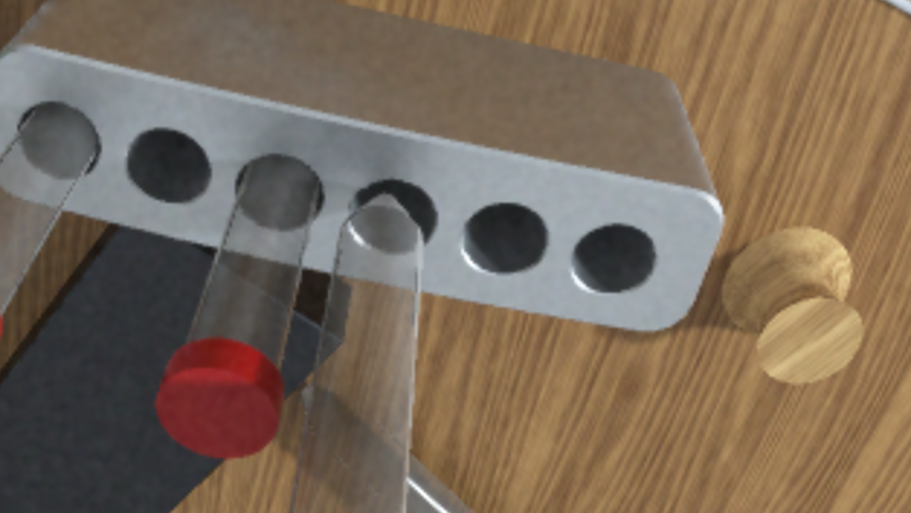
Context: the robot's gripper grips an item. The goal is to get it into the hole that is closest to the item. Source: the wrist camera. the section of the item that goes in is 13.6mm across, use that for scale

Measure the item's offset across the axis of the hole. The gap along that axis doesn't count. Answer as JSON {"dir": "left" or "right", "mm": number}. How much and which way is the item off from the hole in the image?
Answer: {"dir": "left", "mm": 2}
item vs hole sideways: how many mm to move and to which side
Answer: 2 mm, right
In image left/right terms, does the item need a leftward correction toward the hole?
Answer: No
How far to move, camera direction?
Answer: 4 mm away from the camera.
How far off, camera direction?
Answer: 4 mm too close to the camera.
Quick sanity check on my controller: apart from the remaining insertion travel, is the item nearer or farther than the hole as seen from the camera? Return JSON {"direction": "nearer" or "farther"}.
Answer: {"direction": "nearer"}
